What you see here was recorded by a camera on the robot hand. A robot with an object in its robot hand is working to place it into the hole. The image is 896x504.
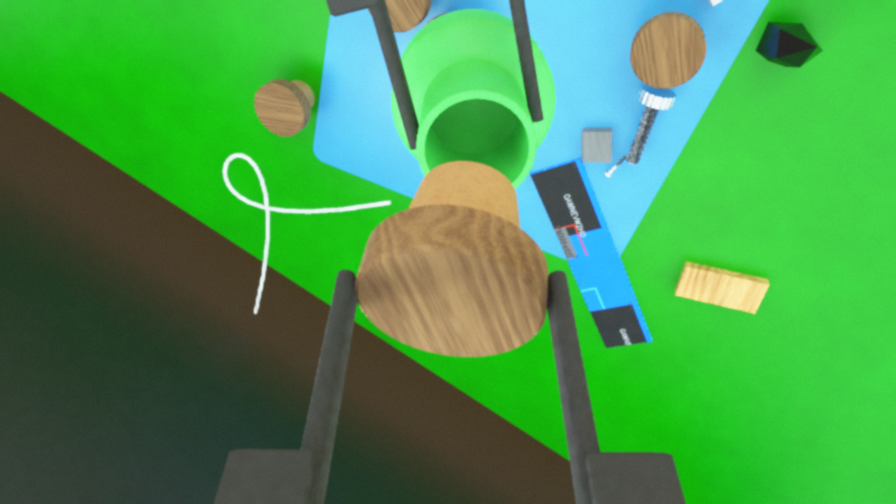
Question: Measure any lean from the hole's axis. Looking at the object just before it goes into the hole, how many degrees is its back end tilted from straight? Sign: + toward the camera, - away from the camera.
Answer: -19°
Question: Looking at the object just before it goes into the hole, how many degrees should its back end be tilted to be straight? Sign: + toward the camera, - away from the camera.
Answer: +19°
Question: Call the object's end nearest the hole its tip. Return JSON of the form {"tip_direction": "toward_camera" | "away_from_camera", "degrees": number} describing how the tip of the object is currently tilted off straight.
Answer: {"tip_direction": "toward_camera", "degrees": 19}
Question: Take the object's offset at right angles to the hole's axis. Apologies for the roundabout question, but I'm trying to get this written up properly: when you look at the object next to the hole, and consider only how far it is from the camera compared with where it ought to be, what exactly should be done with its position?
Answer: Move it closer to the camera
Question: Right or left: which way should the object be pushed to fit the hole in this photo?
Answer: It should be pushed to the right.
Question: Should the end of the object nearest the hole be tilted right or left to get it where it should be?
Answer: left
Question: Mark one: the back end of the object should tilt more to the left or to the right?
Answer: right
